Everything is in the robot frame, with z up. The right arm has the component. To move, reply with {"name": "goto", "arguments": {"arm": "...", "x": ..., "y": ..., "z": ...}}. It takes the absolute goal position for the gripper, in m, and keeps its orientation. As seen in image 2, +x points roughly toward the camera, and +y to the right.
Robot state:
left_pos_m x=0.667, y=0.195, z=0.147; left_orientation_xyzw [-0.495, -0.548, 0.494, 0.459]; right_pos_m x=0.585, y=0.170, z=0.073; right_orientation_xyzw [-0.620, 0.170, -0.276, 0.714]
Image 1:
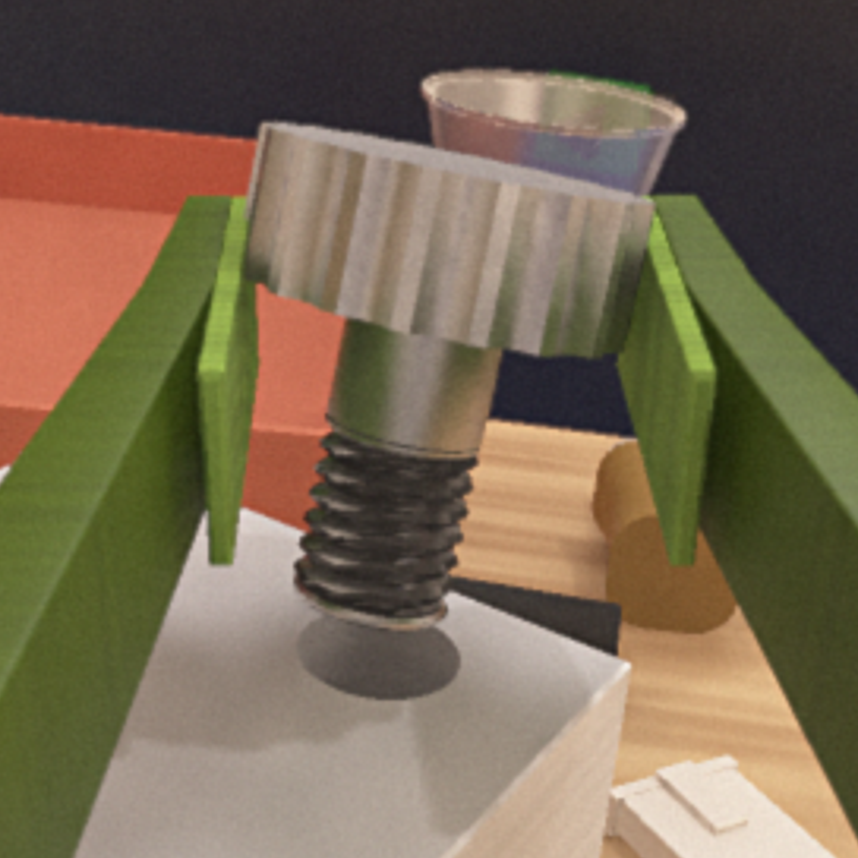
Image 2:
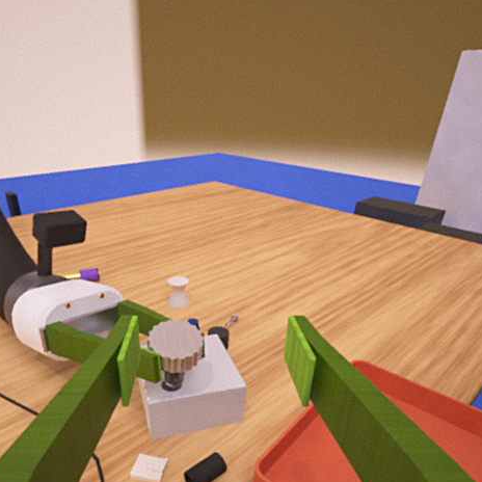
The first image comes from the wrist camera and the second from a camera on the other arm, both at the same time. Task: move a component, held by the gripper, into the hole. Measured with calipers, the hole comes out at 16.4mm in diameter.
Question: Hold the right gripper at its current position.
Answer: {"name": "goto", "arguments": {"arm": "right", "x": 0.585, "y": 0.170, "z": 0.073}}

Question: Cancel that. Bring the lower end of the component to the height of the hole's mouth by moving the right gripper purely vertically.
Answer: {"name": "goto", "arguments": {"arm": "right", "x": 0.585, "y": 0.170, "z": 0.068}}
